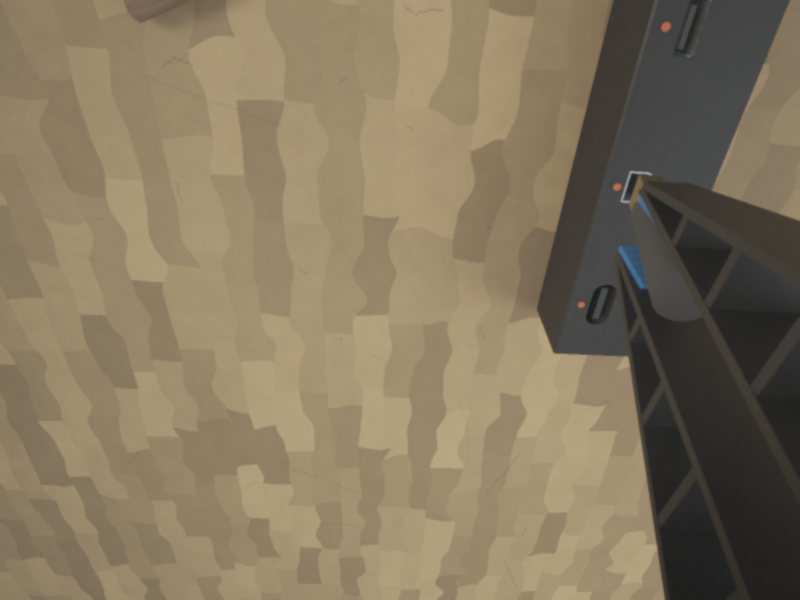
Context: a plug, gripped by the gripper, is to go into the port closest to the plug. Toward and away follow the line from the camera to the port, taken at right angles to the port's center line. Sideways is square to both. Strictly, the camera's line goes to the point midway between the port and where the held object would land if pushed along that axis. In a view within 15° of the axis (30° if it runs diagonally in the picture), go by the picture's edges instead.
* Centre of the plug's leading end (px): (649, 190)
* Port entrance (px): (639, 187)
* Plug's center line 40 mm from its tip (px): (679, 280)
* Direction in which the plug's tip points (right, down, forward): [0.23, -0.58, 0.78]
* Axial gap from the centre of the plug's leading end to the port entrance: 20.8 mm
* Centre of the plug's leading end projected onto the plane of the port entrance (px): (619, 161)
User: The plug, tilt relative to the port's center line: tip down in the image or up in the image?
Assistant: Up
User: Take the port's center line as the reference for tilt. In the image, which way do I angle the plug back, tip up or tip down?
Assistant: Tip down
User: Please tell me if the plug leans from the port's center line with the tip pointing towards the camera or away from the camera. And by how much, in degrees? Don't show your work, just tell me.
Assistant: Away, 9.2°
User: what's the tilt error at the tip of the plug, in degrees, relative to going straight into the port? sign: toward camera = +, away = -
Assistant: -9.2°
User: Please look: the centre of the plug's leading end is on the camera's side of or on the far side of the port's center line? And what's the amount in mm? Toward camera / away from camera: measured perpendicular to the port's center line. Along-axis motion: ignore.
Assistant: Camera's side, 10.8 mm
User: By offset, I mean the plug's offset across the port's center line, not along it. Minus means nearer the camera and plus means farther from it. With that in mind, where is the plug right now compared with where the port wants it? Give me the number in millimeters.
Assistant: -10.8 mm
